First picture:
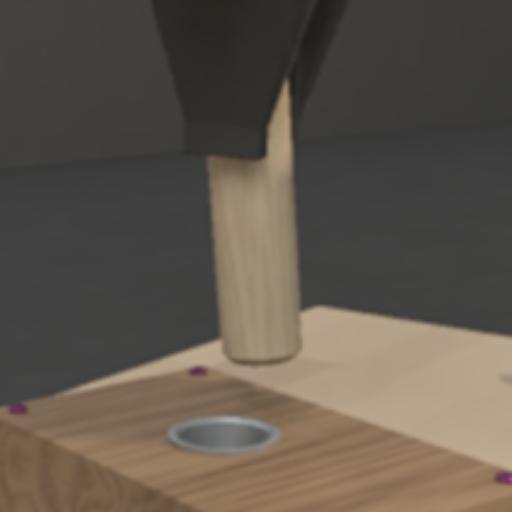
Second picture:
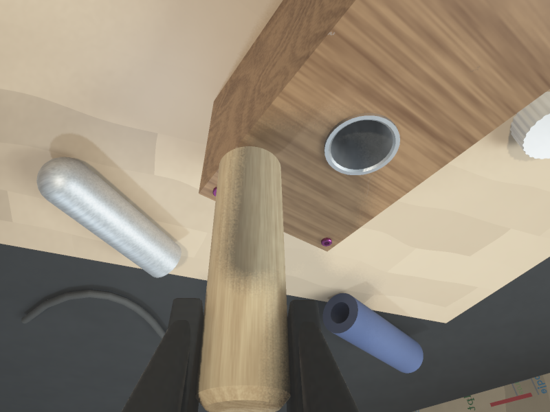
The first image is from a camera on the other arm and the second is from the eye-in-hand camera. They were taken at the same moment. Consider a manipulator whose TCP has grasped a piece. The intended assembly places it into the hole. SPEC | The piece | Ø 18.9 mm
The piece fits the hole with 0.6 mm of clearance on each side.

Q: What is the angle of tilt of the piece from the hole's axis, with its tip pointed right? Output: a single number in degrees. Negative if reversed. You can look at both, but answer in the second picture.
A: +0.9

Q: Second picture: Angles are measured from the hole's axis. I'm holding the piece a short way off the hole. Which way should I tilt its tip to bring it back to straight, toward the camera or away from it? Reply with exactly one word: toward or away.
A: away

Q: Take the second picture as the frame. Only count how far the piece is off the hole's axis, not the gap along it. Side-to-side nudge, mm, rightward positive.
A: 35.5 mm

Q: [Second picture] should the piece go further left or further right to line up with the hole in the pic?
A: further right

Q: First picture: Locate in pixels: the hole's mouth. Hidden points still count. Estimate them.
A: (224, 432)

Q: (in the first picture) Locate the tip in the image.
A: (262, 358)

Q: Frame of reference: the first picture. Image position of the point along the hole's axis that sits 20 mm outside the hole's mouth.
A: (224, 342)

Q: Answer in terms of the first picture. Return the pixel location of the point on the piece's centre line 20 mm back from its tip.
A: (257, 274)

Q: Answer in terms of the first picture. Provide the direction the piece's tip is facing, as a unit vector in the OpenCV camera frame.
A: [0.08, 0.95, 0.30]

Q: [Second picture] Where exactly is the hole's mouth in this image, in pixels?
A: (361, 147)

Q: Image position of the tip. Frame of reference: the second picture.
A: (250, 164)

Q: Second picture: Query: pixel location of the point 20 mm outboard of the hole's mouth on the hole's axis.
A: (374, 190)

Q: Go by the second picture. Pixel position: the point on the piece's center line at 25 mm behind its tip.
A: (248, 231)

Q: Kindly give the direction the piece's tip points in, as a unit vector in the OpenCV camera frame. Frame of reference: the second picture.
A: [-0.02, -0.78, 0.63]

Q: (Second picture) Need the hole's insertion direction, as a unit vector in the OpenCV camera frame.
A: [-0.02, -0.73, 0.68]

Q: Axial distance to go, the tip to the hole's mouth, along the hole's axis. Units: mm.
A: 7.2 mm

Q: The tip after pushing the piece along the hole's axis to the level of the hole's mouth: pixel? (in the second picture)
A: (250, 150)

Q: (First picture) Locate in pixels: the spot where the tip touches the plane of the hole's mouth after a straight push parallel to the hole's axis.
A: (262, 387)

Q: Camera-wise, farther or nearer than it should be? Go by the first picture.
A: Farther
